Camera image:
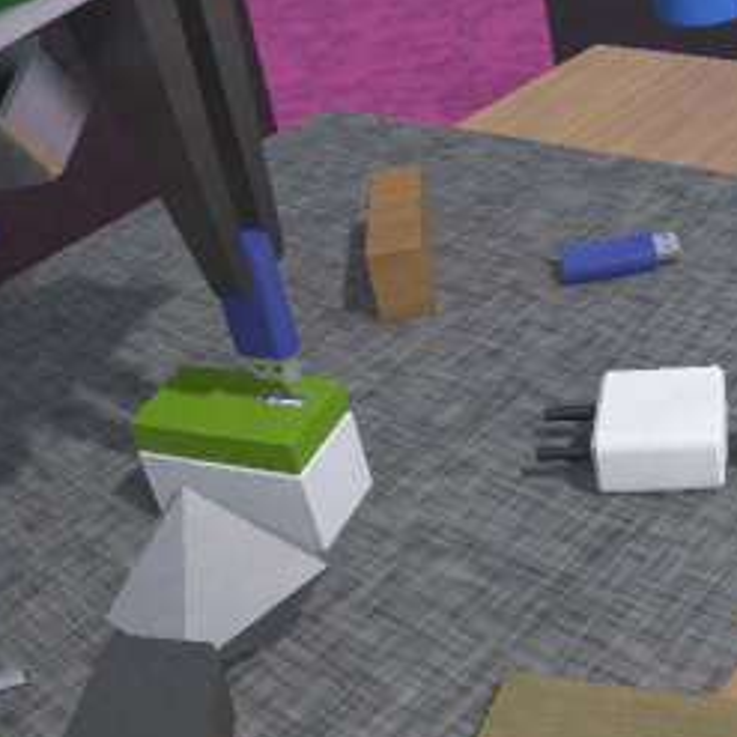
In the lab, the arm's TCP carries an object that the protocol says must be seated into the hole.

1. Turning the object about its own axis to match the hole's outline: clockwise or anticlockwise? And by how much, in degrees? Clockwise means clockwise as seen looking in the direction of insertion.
0.0°
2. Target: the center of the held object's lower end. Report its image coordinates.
(276, 376)
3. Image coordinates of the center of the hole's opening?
(284, 398)
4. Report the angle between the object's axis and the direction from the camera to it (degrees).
57.6°
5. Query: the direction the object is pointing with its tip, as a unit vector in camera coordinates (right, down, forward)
[0.16, 0.88, 0.45]
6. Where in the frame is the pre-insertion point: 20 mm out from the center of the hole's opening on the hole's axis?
(265, 338)
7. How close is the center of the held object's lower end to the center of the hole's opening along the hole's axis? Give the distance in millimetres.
8 mm
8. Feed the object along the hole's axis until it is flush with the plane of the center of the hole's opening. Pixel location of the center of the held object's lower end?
(283, 398)
